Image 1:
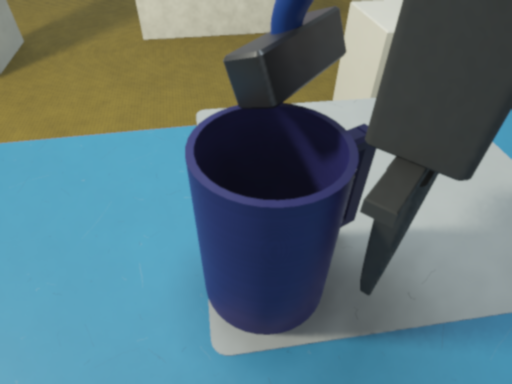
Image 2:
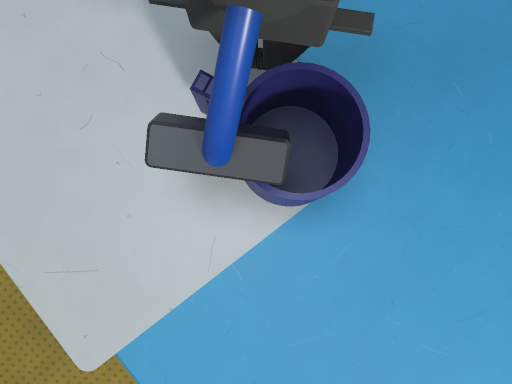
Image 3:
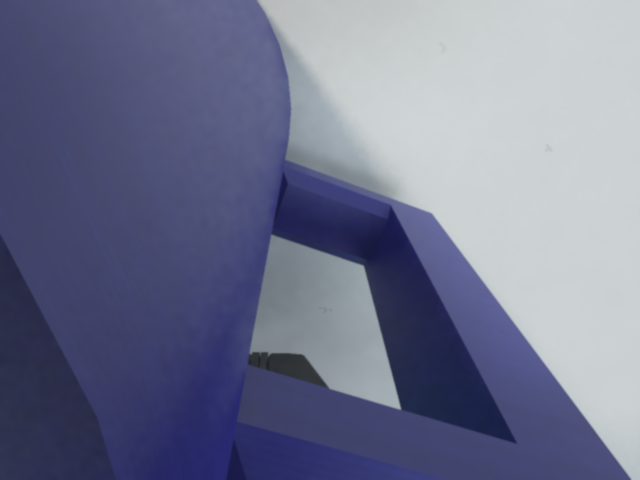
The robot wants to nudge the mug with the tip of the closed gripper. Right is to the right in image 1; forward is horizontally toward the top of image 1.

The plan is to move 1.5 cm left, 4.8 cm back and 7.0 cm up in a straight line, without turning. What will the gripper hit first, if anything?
Nothing
